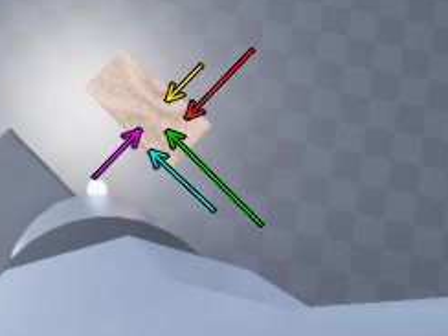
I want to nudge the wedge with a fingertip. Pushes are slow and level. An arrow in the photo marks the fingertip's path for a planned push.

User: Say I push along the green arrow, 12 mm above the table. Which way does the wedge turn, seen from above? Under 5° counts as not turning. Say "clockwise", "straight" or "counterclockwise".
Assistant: straight
